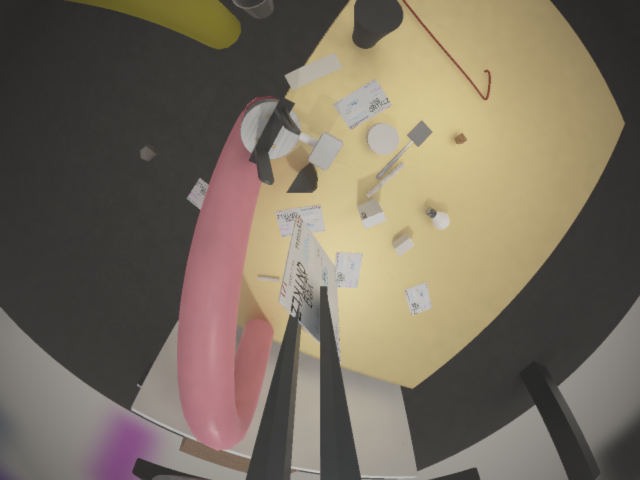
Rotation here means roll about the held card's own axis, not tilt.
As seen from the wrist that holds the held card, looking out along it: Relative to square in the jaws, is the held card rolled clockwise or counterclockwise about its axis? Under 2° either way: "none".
Counterclockwise
